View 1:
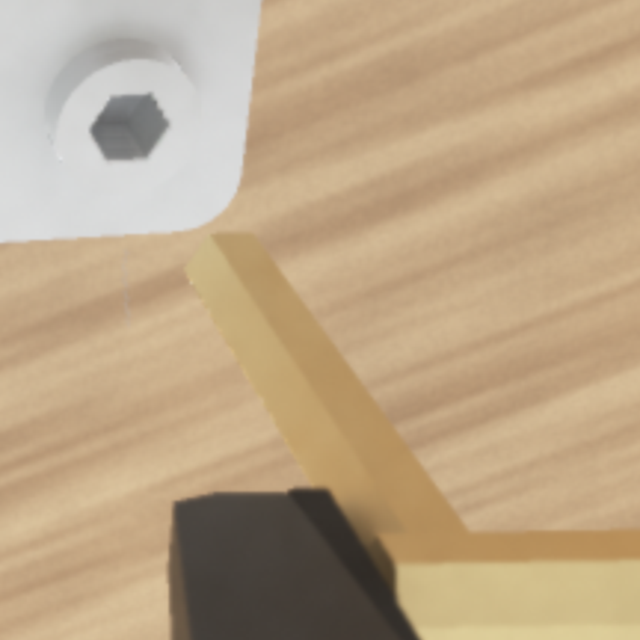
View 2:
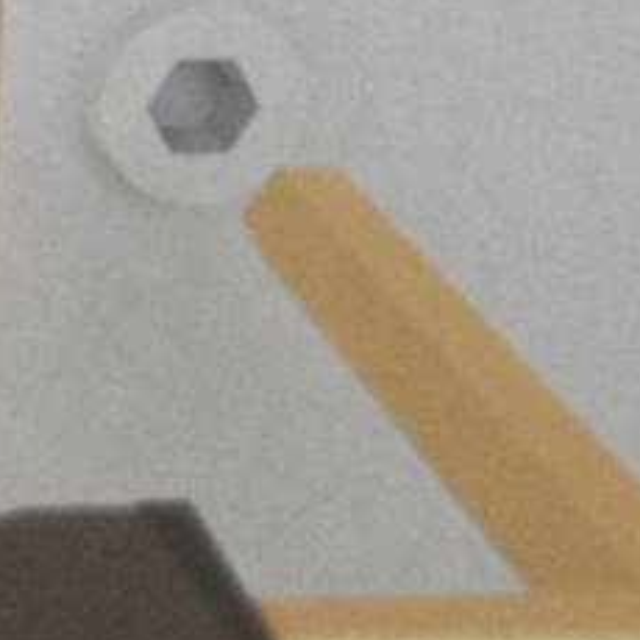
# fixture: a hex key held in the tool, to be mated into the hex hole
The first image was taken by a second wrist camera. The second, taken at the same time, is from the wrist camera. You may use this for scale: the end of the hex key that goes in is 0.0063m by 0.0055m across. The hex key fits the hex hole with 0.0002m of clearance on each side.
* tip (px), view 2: x=298, y=212
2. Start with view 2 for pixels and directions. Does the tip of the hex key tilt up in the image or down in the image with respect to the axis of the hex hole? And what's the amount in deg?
up, 7 degrees
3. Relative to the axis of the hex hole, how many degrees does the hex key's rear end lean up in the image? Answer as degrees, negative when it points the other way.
-7
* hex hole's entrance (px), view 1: x=129, y=128
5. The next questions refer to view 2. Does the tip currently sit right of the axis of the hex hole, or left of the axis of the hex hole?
left
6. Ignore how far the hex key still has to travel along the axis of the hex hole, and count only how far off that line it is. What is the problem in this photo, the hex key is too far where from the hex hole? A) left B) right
A
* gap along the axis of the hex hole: 0.0250 m
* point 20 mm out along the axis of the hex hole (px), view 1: x=195, y=236
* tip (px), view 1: x=226, y=266
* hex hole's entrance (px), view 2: x=203, y=107
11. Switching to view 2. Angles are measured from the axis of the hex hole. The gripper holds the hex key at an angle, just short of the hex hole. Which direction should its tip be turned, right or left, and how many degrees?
Right, 4 degrees
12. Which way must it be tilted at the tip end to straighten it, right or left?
right
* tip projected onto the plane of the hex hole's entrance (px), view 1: x=139, y=128
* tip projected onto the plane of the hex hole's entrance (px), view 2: x=189, y=108
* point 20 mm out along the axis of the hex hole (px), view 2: x=289, y=188
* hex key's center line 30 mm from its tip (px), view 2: x=525, y=471
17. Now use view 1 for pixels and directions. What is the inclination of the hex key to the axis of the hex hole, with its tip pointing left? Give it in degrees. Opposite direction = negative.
-4
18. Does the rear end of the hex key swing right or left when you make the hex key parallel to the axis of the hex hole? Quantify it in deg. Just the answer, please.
right, 4 degrees
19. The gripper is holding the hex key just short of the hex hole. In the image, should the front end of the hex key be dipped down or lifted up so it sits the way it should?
up
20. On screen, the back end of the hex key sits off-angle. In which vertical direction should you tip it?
Down
